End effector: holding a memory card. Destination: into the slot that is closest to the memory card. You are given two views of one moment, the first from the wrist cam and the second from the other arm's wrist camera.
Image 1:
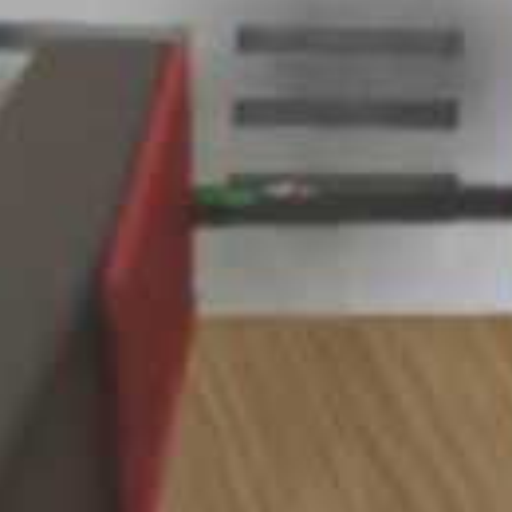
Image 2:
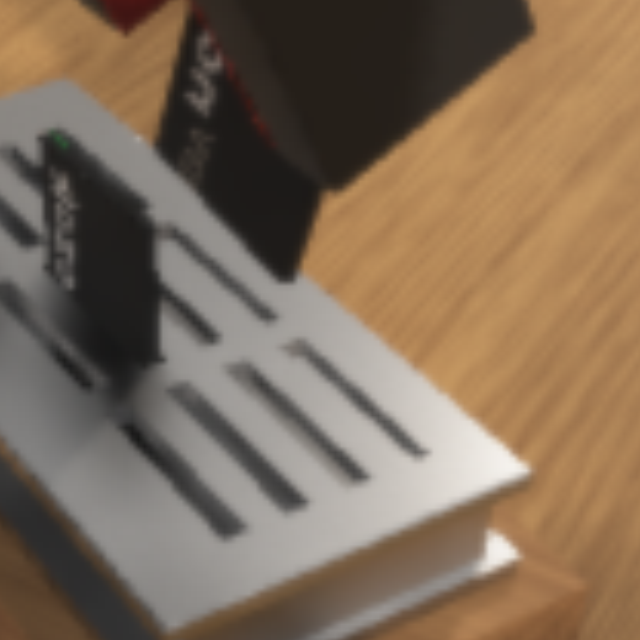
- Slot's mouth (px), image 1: (346, 115)
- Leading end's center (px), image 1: (334, 196)
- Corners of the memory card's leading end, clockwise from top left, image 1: (193, 185), (470, 182), (470, 207), (191, 211)
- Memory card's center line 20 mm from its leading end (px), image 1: (362, 202)
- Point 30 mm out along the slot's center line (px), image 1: (336, 174)
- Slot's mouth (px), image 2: (235, 444)
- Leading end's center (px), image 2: (221, 214)
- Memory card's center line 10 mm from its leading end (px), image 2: (245, 129)
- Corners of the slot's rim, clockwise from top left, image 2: (163, 389), (188, 380), (312, 503), (286, 514)
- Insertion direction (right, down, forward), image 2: [0.06, 0.71, 0.70]
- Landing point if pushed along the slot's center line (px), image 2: (221, 449)
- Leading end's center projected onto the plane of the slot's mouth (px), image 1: (345, 131)

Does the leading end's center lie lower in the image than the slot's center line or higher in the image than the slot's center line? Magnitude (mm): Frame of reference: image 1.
2 mm lower

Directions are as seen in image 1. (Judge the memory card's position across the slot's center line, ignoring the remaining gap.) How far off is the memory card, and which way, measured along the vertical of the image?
2 mm toward the bottom

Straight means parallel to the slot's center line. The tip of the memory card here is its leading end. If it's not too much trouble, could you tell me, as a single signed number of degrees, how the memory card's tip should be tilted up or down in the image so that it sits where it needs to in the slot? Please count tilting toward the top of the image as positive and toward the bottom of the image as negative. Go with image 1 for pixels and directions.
+11°

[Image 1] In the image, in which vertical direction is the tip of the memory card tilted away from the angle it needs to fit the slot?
Down
